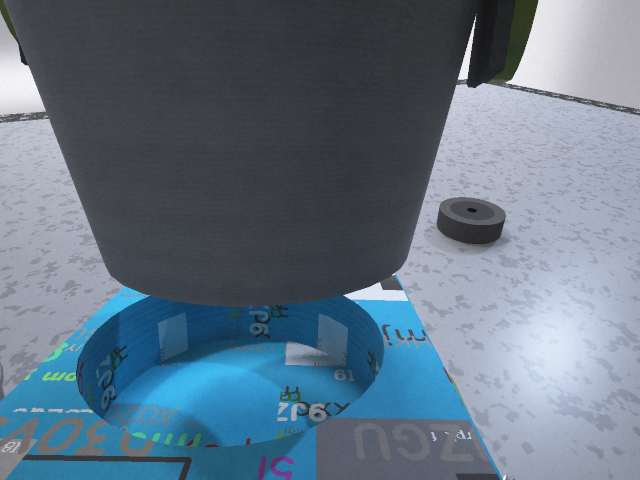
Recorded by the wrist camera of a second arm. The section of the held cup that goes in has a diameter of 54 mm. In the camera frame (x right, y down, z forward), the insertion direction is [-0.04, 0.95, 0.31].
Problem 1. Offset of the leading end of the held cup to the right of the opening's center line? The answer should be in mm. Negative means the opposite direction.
4.8
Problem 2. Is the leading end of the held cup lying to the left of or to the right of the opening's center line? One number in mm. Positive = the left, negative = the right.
-4.8
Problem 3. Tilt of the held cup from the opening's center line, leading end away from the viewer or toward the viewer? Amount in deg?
0 degrees
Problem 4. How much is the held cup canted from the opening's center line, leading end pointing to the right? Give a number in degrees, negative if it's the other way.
1
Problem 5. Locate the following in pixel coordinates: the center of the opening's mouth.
x=241, y=332
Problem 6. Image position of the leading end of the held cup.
x=264, y=241
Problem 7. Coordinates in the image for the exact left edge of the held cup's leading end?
x=113, y=246
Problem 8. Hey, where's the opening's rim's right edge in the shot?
x=377, y=325
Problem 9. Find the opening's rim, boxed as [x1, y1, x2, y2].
[77, 276, 384, 446]
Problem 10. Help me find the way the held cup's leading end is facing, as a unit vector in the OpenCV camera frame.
[-0.02, 0.95, 0.30]
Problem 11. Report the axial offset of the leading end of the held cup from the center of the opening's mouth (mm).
20.1 mm
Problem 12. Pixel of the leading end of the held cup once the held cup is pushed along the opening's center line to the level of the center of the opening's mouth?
x=264, y=333
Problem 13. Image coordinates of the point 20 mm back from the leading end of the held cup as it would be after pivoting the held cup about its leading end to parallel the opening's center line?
x=263, y=133
